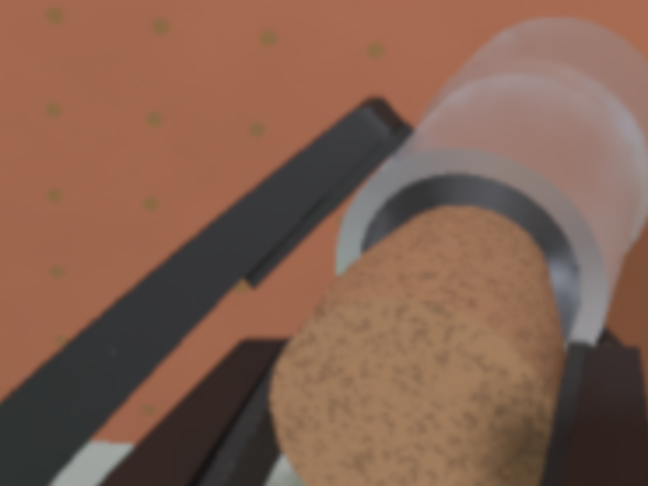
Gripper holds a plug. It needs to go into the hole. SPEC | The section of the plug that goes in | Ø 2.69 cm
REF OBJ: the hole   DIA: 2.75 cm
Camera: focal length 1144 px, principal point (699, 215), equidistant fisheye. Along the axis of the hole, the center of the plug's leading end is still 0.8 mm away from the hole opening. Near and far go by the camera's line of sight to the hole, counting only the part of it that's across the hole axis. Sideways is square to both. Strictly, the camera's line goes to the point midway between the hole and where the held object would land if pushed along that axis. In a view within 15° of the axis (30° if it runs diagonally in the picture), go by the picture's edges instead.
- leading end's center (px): (466, 285)
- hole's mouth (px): (468, 281)
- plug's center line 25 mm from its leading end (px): (421, 401)
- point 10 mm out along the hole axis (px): (445, 320)
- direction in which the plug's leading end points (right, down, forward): [0.00, -0.41, 0.91]
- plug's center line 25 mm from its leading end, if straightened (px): (404, 395)
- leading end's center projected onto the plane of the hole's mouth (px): (468, 282)
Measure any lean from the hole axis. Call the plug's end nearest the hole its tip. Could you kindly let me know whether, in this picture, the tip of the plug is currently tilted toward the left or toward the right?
The tip is tilted toward the left.
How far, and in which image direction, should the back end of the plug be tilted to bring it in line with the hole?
4° to the left
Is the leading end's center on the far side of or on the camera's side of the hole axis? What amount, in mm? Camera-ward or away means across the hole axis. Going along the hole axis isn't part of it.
0 mm
